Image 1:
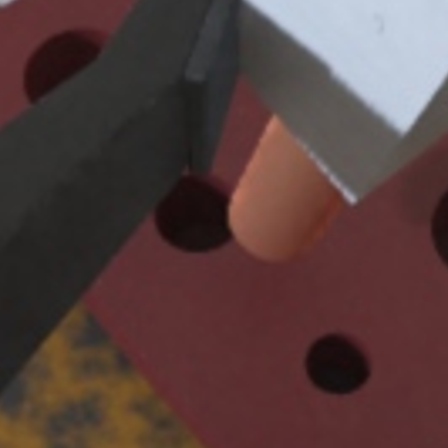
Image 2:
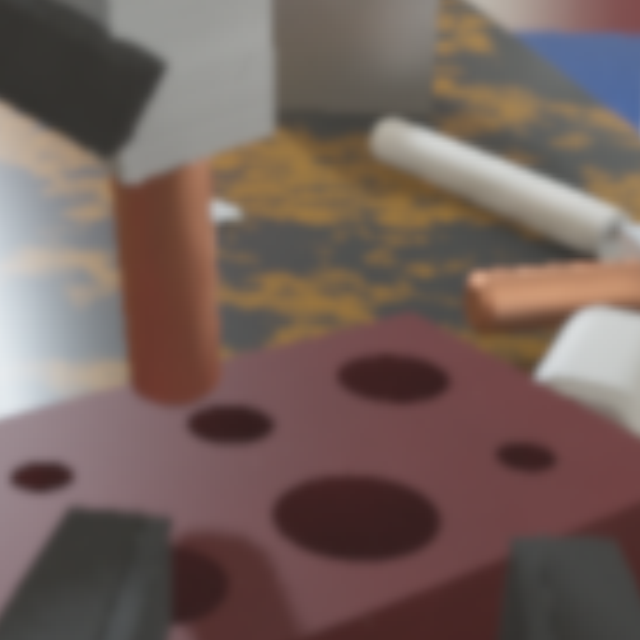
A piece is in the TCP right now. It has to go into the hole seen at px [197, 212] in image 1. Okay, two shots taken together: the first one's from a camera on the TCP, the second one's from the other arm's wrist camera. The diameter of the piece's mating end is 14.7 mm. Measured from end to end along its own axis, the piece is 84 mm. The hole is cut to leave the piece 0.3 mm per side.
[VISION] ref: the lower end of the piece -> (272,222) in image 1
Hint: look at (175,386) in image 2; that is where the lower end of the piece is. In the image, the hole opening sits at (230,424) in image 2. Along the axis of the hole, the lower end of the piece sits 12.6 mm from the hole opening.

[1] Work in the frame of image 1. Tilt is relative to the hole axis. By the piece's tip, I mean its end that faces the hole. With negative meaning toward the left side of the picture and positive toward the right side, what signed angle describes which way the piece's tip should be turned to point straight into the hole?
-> +12.7°

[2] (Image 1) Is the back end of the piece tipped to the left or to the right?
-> right

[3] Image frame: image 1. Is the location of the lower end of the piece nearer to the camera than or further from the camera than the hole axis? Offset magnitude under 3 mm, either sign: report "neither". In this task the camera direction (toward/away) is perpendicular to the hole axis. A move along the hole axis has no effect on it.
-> Nearer

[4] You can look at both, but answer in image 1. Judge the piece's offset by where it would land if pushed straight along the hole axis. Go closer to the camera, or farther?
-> Farther.

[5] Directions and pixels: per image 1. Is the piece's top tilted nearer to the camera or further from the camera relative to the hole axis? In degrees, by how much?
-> 2.2 degrees nearer

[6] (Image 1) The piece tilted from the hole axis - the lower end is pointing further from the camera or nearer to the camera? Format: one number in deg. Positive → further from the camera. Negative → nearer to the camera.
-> 2.2

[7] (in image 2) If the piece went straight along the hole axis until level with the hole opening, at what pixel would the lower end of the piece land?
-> (175,455)

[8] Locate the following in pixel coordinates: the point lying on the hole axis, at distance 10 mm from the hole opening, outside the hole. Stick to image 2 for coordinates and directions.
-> (231,370)

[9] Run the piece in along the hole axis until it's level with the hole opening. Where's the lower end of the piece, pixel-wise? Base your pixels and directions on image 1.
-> (272,251)

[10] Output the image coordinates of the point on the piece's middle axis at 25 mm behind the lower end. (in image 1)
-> (313,155)

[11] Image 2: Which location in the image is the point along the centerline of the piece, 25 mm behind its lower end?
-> (165,253)

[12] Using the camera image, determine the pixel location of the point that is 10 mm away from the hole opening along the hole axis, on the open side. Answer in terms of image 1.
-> (194,187)
